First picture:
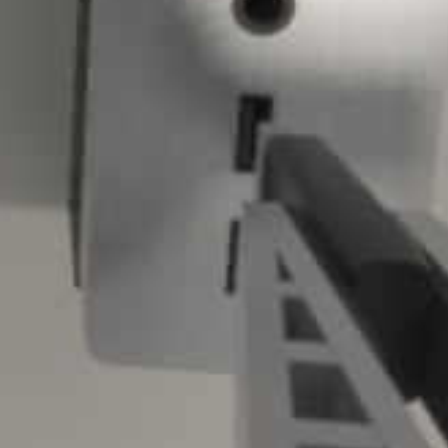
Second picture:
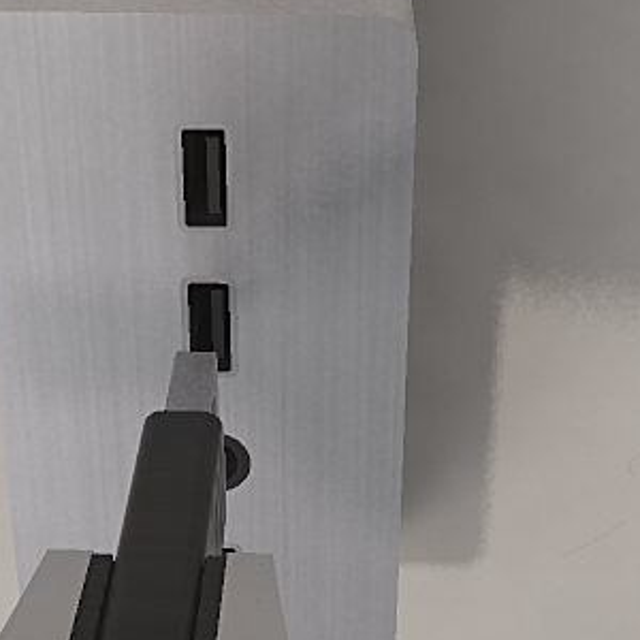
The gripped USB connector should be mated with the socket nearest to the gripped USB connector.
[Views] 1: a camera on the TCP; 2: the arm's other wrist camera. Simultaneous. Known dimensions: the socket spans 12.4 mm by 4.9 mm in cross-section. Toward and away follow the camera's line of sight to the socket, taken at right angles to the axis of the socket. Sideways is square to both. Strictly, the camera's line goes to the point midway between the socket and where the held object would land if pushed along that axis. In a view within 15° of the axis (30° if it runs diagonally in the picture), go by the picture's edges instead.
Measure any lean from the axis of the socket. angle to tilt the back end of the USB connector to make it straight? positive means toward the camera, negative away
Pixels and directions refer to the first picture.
-2°
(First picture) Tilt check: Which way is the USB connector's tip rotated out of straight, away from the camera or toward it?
The tip is rotated 2° away from the camera.
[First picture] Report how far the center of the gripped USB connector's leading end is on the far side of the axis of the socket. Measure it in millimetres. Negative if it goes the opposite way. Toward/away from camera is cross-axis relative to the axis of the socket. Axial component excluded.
0.0
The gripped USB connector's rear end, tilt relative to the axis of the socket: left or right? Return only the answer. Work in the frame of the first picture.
right
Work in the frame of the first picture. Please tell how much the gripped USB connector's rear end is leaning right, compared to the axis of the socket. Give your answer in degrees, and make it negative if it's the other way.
2
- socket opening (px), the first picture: [253, 134]
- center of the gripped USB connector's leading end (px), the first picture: [272, 165]
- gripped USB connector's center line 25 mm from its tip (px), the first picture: [317, 229]
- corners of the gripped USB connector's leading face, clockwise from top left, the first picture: [258, 122], [291, 124], [286, 207], [252, 205]
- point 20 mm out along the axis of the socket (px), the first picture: [282, 182]
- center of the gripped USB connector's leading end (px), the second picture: [198, 394]
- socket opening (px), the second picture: [209, 327]
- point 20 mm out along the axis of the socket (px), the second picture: [192, 430]
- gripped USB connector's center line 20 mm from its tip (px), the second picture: [177, 524]
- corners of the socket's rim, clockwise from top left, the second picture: [187, 282], [229, 283], [231, 371], [190, 371]
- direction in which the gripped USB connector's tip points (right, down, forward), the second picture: [0.02, -0.46, 0.89]
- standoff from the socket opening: 13.5 mm
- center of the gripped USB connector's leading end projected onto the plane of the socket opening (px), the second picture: [209, 327]
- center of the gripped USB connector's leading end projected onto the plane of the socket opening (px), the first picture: [253, 134]
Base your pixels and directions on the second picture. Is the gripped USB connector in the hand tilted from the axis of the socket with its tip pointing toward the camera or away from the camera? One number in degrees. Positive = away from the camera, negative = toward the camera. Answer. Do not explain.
-3
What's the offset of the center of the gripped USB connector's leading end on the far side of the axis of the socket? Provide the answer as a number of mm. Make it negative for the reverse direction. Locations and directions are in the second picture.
0.0
